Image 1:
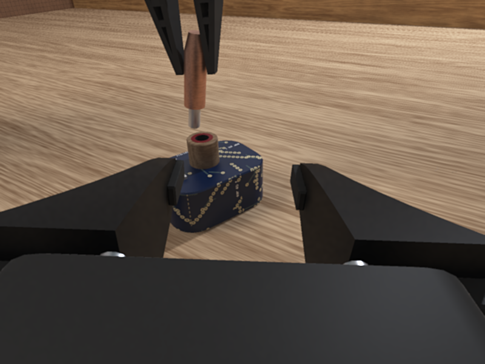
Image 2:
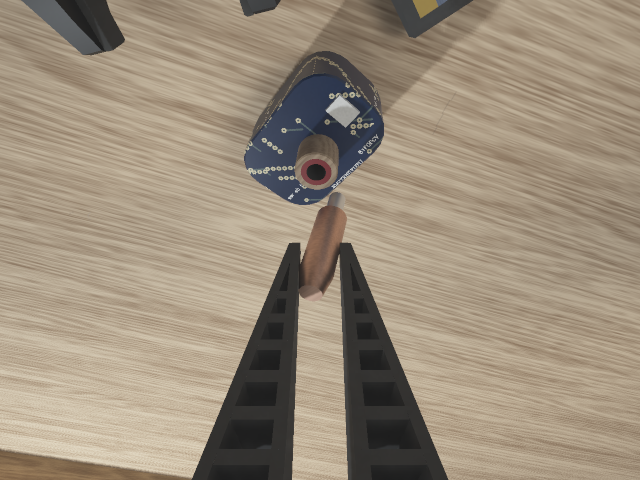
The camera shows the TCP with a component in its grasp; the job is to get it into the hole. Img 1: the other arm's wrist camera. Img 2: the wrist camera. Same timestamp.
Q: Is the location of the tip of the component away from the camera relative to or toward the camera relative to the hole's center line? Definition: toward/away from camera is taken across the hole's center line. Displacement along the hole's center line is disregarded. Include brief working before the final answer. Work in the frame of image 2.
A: Image 2: leading end at (337, 197), hole at (316, 172)
Image 1: leading end at (194, 127), hole at (202, 137)
Let g be the gap along the axis, d the offset away from image 2's camera, and s the offset to the right in image 2
s ≈ 7.6 mm
In image 2 it looks 7.3 mm out along the axis: 0.55 g + 0.83 d - 0.05 s = 7.3
In image 1 it looks 5.3 mm out along the axis: 0.9 g + 0.39 d + 0.18 s = 5.3
Solving: g = 0.5 mm, d = 8.9 mm
Answer: away
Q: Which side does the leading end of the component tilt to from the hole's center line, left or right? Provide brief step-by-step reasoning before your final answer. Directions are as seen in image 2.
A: Leading end at (337, 197)
30 mm back along its center line: (319, 260)
If it were straight, that would be at (335, 263)
The difference has a component of 15.4 px left
At about 3.61 px/mm, that's 15.4 / 3.61 = 4.3 mm
Its tail end leans asin(4.3 / 30) = 8° that way, so its leading end points right
Answer: right
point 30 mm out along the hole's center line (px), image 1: (194, 69)
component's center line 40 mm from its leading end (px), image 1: (196, 37)
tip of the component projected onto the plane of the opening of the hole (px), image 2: (337, 196)
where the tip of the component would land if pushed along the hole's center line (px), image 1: (194, 127)
